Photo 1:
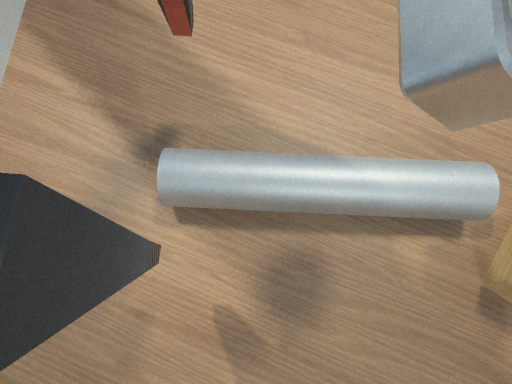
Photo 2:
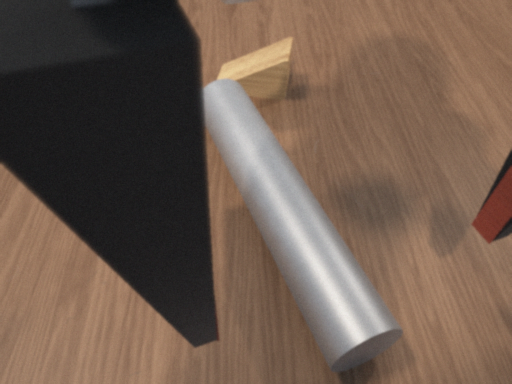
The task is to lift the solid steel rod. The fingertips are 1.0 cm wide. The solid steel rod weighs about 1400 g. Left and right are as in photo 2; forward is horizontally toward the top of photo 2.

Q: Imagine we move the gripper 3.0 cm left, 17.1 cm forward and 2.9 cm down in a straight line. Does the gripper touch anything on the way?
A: No
